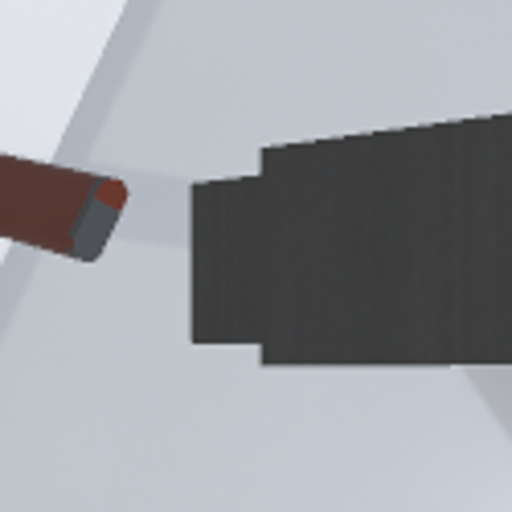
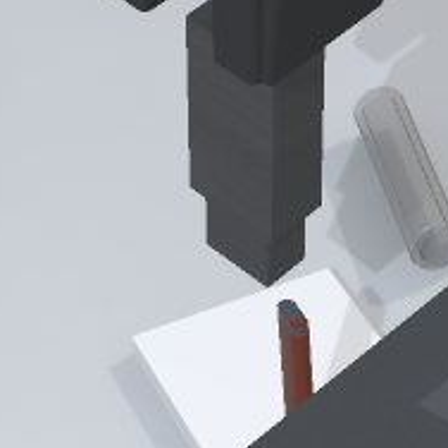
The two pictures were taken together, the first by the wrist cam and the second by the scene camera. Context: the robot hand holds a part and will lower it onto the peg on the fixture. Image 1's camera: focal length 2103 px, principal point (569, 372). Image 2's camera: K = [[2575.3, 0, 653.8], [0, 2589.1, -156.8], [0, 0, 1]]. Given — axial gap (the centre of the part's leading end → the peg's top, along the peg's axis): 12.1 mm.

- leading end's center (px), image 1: (230, 265)
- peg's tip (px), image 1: (100, 220)
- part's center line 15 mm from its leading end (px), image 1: (361, 256)
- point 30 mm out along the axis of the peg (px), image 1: (311, 274)
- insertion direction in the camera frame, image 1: [-0.60, -0.17, 0.78]
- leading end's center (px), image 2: (255, 251)
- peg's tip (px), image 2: (292, 314)
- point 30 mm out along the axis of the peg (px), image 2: (279, 123)
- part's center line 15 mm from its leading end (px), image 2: (255, 169)
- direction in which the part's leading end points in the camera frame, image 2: [-0.10, 0.77, 0.64]
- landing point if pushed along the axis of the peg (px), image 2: (261, 326)
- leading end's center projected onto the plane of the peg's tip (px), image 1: (151, 244)
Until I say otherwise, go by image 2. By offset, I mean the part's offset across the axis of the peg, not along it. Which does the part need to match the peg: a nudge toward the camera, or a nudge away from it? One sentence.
It needs a nudge away from the camera.
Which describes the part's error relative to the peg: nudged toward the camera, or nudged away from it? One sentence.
It's nudged toward the camera.
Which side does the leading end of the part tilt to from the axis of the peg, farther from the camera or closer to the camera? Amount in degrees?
10° farther
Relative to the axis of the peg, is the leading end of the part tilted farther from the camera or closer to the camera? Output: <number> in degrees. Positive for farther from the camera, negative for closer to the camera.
10
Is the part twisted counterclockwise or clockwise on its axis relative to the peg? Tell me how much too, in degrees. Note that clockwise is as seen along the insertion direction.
22° counterclockwise
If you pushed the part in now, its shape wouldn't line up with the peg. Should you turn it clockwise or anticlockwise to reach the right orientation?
Turn it clockwise.
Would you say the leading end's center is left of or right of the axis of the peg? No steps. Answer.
left
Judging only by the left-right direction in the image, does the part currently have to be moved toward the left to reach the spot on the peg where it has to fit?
No
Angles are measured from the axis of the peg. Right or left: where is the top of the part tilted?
right
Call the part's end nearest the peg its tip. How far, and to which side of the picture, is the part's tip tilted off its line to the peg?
3° to the left
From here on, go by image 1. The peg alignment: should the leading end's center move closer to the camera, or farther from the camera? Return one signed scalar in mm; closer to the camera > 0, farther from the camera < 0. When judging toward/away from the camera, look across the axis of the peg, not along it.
4.4
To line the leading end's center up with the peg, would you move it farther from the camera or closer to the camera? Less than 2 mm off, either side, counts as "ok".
closer
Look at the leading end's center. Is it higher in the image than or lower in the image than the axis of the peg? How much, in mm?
0.7 mm lower
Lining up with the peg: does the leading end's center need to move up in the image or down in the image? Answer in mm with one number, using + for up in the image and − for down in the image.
0.7
